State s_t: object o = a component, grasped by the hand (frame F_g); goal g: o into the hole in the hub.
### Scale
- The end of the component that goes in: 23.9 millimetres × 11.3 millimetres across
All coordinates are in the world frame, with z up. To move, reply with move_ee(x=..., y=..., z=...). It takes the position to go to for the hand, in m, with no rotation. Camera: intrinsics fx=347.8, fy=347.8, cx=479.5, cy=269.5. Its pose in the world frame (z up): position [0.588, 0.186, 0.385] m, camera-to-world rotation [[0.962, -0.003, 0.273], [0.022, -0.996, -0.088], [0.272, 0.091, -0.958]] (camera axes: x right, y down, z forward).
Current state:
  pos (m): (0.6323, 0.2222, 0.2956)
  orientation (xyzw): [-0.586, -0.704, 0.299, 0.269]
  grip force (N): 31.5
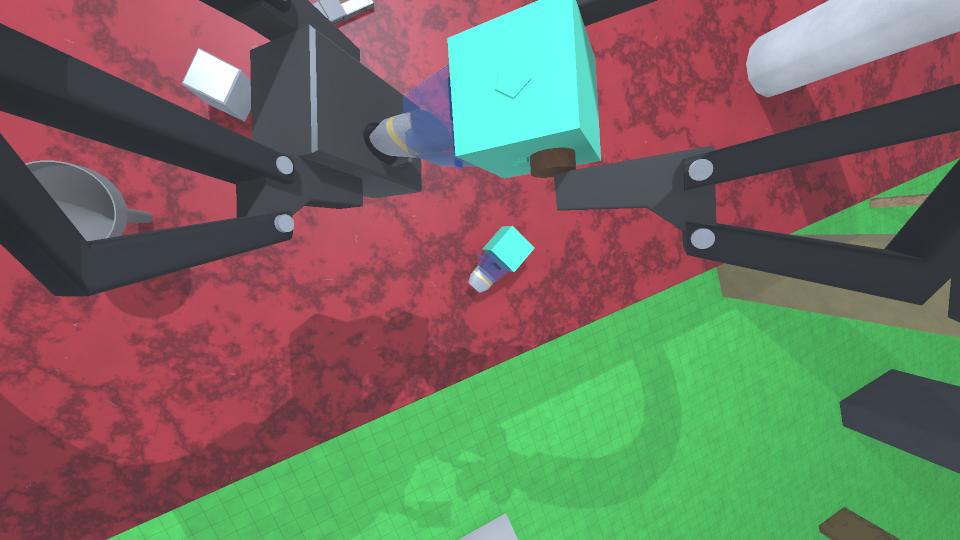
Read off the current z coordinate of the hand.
0.2956 m

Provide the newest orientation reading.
[-0.586, -0.704, 0.299, 0.269]

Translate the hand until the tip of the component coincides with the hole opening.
move_ee(x=0.6337, y=0.2218, z=0.2931)
